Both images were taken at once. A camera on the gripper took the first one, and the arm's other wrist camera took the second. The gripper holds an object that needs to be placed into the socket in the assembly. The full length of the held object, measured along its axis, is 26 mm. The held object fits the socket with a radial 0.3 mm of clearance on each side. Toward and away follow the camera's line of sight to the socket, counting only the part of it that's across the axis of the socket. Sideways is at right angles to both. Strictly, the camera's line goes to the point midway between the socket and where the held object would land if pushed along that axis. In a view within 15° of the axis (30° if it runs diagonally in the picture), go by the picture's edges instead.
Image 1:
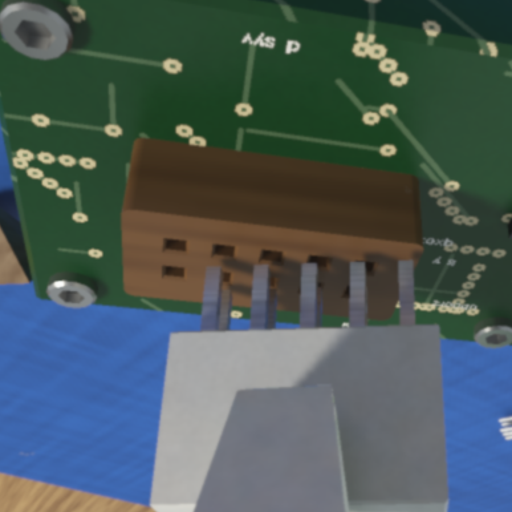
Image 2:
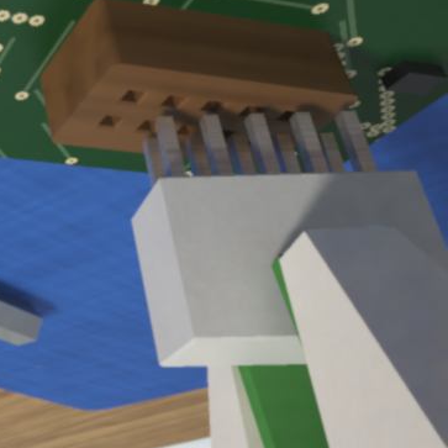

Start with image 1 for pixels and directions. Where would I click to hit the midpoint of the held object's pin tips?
[312, 279]
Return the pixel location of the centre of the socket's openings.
[269, 270]
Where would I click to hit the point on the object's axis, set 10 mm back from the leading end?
[310, 363]
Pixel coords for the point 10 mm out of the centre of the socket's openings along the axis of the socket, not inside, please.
[265, 350]
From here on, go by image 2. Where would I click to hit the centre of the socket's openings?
[199, 120]
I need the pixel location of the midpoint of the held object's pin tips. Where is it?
[244, 128]
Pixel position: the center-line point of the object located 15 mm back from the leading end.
[279, 248]
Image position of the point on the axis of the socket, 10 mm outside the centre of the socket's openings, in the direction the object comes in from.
[222, 194]
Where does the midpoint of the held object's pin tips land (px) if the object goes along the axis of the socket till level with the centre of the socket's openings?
[241, 118]
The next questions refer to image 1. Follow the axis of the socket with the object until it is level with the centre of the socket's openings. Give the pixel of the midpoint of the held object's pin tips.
[312, 268]
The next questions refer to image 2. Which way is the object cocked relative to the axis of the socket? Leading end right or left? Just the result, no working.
Right
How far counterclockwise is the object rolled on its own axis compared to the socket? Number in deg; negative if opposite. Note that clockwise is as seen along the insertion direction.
16
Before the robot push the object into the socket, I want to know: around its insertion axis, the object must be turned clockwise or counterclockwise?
Clockwise
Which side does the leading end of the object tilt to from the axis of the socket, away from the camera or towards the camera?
Towards
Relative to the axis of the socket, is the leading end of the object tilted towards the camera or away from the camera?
Towards
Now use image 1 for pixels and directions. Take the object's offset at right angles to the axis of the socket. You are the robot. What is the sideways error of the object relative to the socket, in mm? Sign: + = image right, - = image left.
+4.7 mm
